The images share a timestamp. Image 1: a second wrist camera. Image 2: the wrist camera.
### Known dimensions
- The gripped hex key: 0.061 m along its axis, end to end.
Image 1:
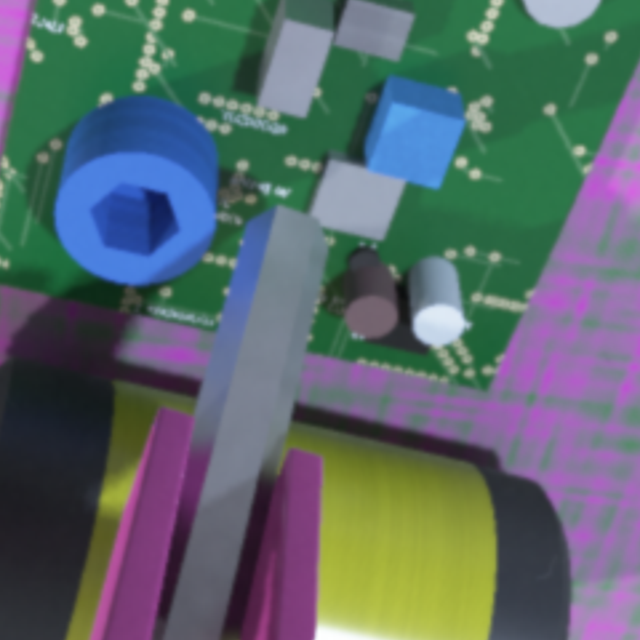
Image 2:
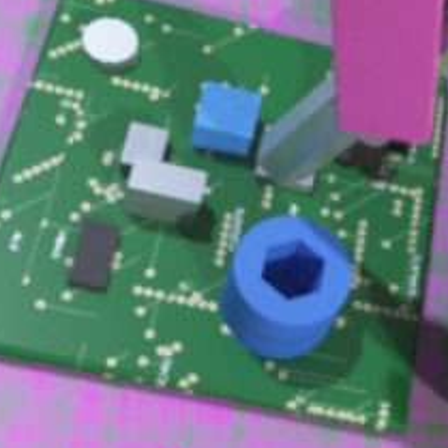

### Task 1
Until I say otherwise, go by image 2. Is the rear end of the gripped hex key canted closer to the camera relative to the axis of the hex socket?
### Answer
Yes
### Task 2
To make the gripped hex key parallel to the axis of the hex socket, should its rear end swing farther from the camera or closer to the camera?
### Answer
Farther
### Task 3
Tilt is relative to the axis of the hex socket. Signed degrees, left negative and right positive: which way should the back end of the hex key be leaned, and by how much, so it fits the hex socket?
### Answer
-14.7°
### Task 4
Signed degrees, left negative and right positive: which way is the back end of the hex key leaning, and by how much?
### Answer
+14.7°
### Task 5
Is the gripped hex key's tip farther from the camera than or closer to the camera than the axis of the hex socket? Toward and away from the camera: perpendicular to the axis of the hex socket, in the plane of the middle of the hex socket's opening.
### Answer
Farther
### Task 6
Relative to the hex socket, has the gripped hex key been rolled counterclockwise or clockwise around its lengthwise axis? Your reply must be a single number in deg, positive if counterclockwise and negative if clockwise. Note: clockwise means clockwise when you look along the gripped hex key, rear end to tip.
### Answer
-0.8
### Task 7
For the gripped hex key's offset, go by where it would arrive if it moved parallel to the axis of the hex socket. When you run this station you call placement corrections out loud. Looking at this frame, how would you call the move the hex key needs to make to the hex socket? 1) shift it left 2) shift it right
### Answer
2
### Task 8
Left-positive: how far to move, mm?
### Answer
-7 mm
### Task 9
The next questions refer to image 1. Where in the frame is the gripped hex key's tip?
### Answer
[289, 232]
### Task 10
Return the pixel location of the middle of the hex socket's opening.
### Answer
[135, 220]
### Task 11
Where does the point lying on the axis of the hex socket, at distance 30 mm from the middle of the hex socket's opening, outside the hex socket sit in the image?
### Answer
[110, 414]
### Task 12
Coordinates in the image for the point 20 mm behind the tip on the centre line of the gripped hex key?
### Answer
[250, 385]
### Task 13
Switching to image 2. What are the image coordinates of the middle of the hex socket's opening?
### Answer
[293, 269]
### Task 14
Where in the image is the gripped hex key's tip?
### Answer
[282, 158]
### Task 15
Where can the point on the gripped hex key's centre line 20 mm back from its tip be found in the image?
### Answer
[344, 107]
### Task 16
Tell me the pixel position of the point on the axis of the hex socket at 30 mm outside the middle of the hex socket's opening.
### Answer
[344, 156]
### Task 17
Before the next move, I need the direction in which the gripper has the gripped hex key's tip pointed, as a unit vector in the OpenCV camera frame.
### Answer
[-0.52, 0.36, 0.77]
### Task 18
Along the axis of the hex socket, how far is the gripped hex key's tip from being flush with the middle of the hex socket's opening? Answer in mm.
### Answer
3 mm
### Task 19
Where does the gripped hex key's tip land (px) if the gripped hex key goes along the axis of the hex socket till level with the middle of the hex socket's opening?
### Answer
[278, 168]
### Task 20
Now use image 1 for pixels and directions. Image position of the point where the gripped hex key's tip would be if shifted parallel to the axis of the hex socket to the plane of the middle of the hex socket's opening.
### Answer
[288, 216]
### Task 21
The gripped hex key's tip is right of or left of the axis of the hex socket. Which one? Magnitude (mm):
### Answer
15 mm right
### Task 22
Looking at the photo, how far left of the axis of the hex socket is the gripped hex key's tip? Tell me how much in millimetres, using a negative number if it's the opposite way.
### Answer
-15
